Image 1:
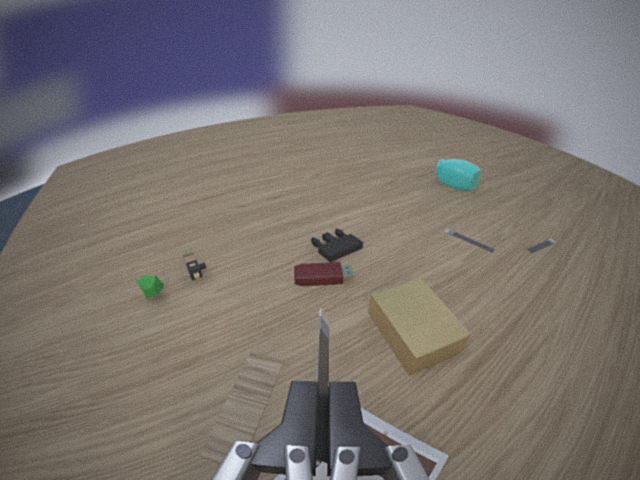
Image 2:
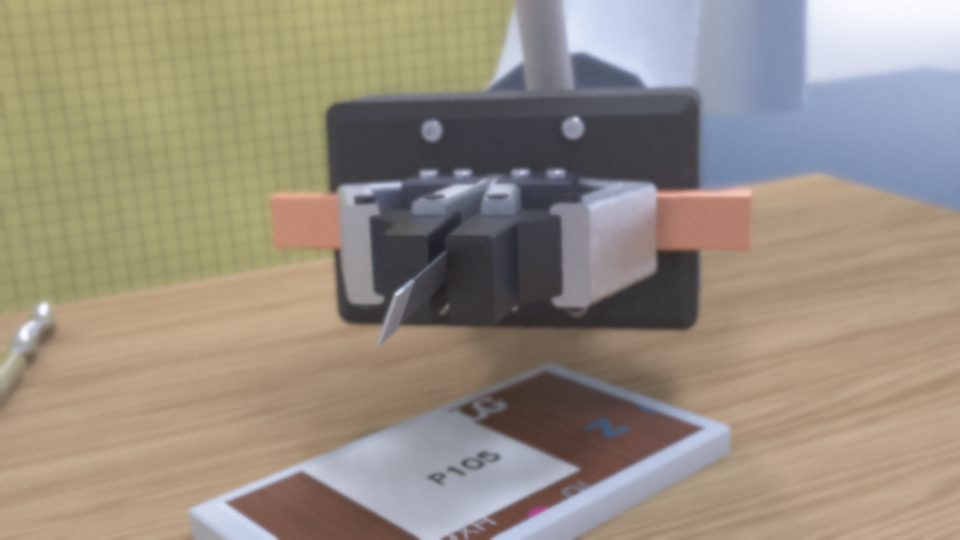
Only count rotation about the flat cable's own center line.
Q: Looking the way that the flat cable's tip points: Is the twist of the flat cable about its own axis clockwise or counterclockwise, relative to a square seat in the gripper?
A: counterclockwise
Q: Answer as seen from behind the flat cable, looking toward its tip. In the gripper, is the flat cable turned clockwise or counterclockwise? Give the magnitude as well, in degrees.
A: counterclockwise, 23°
